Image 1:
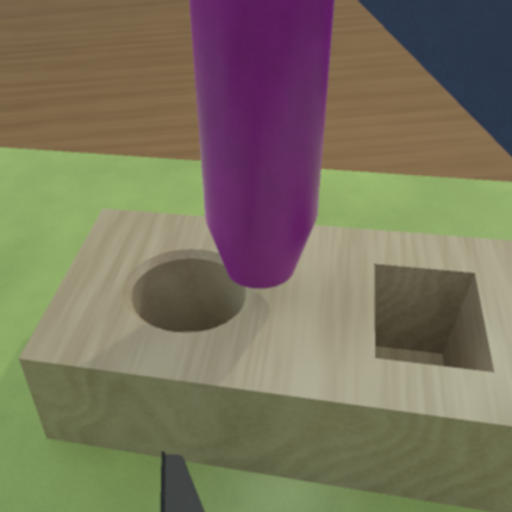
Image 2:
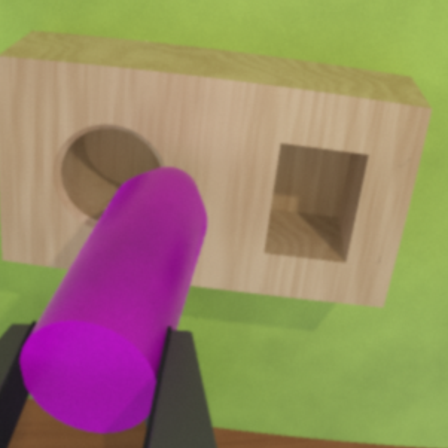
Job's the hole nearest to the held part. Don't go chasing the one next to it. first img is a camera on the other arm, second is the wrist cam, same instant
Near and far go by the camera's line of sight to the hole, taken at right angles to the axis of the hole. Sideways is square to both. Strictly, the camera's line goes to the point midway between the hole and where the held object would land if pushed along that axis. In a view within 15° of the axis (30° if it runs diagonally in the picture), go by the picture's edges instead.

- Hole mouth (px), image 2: [109, 180]
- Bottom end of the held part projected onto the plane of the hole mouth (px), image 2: [172, 183]
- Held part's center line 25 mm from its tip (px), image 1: [260, 181]
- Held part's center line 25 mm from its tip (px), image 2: [151, 233]
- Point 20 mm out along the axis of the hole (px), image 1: [185, 226]
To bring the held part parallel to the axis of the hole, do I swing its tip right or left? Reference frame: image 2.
Left
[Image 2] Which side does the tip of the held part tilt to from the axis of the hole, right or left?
Right
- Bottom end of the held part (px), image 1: [260, 268]
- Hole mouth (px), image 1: [188, 287]
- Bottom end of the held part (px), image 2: [169, 194]
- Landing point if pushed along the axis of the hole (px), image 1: [258, 291]
